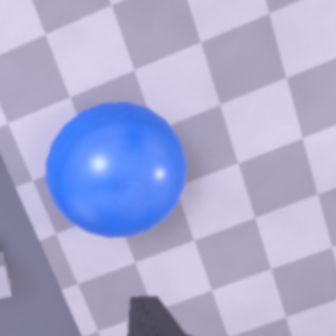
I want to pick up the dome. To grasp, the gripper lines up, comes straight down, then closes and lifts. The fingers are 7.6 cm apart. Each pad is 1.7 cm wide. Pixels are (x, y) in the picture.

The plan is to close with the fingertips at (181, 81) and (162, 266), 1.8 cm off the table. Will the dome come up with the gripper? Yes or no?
No
